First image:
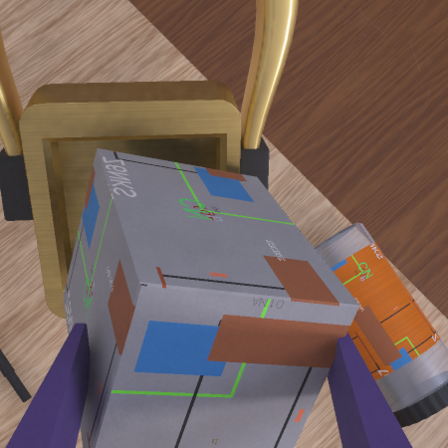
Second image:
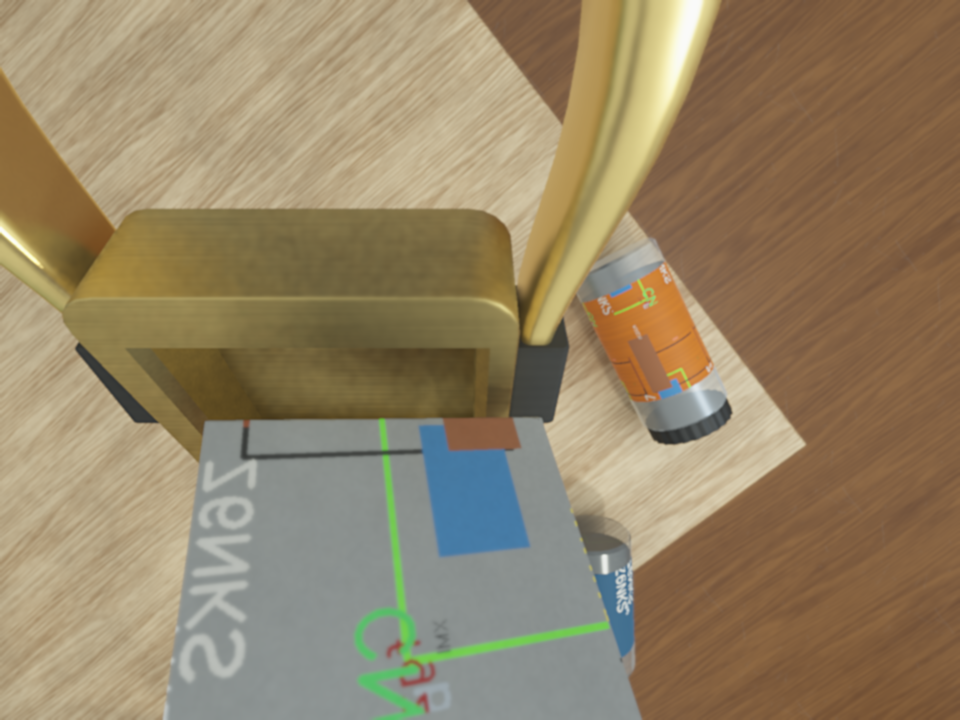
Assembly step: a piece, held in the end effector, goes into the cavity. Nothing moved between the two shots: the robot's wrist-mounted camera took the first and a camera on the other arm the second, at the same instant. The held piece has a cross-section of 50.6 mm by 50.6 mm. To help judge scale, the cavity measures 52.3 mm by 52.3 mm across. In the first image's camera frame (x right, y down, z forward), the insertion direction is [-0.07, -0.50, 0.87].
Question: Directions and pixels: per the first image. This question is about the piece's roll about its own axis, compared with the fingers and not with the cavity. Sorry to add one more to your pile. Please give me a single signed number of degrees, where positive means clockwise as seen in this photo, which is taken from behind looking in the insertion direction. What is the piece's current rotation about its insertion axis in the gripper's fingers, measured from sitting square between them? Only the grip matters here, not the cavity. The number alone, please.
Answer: 17.0
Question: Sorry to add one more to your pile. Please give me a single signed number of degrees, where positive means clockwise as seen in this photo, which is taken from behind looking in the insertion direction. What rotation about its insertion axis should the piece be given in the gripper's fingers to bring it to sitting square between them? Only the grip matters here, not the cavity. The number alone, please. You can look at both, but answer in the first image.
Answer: -17.0
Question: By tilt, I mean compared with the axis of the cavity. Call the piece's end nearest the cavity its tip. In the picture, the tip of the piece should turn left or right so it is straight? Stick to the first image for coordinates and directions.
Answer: right
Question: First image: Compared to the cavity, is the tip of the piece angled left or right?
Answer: Left.
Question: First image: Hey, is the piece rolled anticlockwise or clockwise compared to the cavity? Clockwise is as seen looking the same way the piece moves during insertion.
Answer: Clockwise
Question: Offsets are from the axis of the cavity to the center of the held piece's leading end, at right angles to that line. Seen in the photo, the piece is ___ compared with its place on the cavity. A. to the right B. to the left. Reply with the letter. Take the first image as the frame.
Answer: A
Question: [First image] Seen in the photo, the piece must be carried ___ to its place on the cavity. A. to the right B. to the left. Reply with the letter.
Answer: B
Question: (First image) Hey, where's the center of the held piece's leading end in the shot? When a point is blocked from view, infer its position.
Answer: (159, 236)
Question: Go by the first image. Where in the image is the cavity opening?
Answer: (140, 217)
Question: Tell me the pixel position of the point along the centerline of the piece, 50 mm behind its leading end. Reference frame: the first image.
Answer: (199, 333)
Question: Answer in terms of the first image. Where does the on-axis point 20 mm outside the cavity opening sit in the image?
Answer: (138, 248)
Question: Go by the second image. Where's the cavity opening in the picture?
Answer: (343, 436)
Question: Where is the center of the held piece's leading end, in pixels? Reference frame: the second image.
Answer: (368, 488)
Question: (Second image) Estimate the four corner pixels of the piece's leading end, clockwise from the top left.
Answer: (205, 418), (540, 415), (458, 527), (229, 548)
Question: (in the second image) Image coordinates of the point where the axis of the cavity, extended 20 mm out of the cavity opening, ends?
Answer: (326, 537)
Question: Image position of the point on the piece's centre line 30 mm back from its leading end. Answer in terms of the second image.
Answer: (383, 672)
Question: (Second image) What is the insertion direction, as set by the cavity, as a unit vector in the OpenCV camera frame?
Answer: [0.00, -0.80, 0.60]
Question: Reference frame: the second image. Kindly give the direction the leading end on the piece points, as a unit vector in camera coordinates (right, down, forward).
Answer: [-0.19, -0.78, 0.59]
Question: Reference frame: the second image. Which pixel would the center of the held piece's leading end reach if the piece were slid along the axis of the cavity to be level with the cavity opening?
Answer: (374, 439)
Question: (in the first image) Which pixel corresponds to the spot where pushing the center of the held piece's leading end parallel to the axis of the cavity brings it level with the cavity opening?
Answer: (158, 220)
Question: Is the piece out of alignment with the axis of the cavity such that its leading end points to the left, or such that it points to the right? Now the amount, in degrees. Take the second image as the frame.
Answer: Left, 10.8°
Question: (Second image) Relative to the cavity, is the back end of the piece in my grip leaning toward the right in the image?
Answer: Yes
